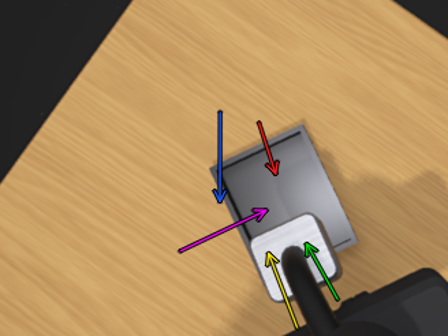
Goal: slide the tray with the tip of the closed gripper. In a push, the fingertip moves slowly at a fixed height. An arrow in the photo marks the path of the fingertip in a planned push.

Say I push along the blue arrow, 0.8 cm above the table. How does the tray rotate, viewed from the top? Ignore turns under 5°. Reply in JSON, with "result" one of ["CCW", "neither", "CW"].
{"result": "CCW"}
